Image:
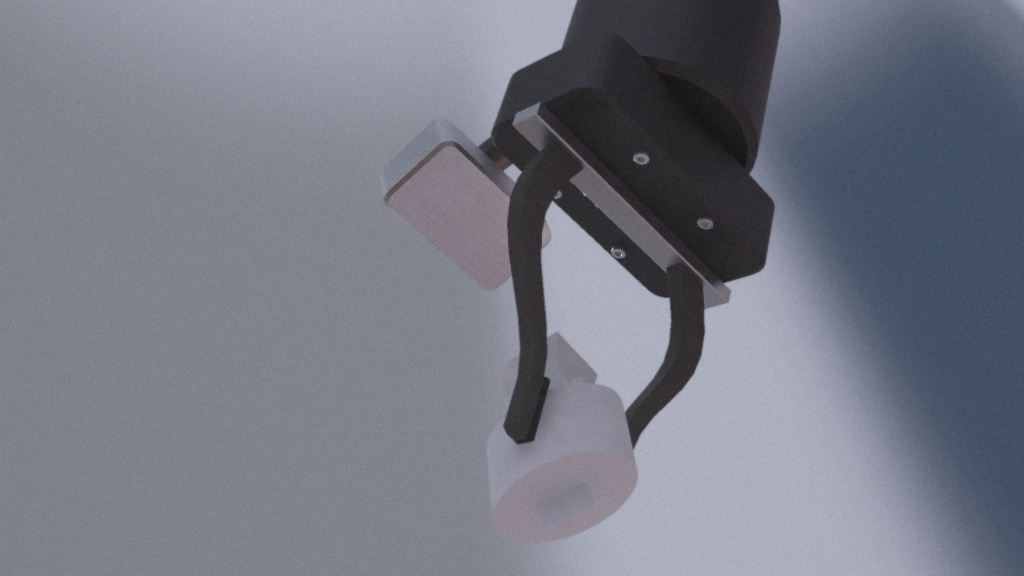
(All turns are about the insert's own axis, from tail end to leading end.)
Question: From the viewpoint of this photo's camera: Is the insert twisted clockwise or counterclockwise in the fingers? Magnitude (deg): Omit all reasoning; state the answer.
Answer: Clockwise, 5°
